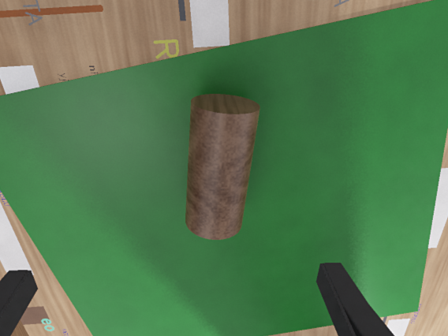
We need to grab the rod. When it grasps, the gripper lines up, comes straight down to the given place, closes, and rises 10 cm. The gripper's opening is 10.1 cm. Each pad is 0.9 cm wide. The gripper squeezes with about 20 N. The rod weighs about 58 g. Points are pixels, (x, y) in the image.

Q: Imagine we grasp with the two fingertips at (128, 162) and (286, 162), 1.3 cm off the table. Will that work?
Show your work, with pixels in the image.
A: Way in: clear.
The fingers overlap it by 2.5 cm from their tips.
Width at the pads: 3.8 cm
Once gripped, the pads press on it head-on.
Weight: about 58 g
Center of mass: (219, 167), 0.1 cm horizontally from the middle of where it's gripped
The pads can hold that.
Answer: Yes.
